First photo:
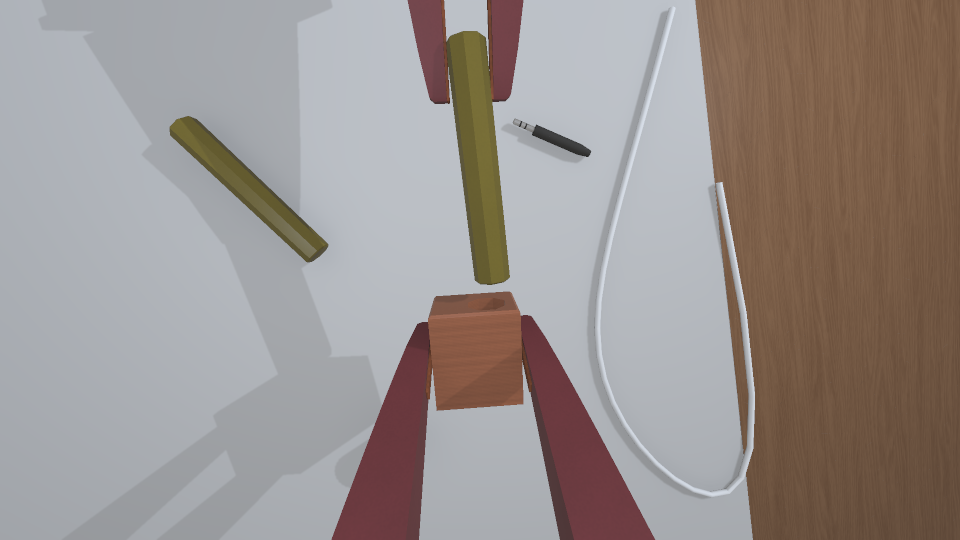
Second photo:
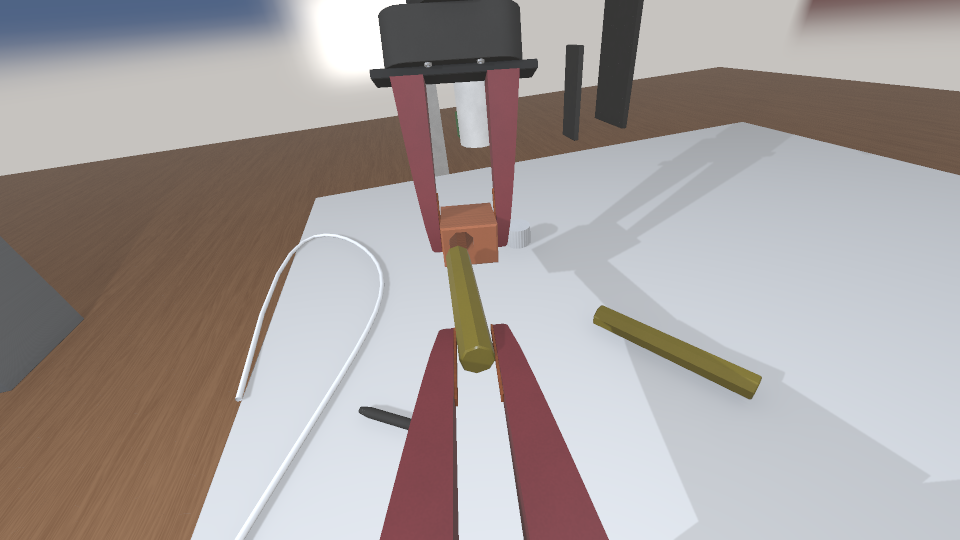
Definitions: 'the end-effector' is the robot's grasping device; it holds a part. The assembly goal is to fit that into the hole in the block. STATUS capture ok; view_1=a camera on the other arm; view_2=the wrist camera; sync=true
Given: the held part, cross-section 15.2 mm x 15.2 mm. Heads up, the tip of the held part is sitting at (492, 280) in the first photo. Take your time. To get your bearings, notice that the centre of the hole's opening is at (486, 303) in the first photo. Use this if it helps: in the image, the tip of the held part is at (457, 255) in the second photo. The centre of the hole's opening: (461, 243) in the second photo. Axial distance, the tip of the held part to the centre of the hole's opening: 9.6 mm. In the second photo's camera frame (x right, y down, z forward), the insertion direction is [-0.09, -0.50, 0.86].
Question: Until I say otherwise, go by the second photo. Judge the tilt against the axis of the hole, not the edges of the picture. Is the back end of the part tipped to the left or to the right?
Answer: right
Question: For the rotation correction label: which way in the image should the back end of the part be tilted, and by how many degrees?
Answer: Left, 3°
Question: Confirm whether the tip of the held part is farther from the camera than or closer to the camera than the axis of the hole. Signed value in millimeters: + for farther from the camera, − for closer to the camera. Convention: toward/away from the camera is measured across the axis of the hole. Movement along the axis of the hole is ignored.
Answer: 5
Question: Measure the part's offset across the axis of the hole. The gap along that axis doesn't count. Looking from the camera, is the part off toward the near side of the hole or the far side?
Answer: Far side
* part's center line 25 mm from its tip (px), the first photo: (486, 227)
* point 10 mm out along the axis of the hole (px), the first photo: (485, 282)
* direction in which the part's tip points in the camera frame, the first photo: [0.12, 0.97, 0.23]
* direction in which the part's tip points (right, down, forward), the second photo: [-0.14, -0.49, 0.86]
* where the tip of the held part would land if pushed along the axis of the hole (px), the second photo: (457, 249)
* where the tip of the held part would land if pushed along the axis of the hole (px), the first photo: (493, 300)
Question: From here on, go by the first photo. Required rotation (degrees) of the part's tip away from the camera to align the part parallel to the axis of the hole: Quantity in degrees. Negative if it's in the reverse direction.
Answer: 0
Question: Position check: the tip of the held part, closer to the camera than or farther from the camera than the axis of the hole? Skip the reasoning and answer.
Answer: farther
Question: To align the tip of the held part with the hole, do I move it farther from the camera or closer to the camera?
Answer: closer
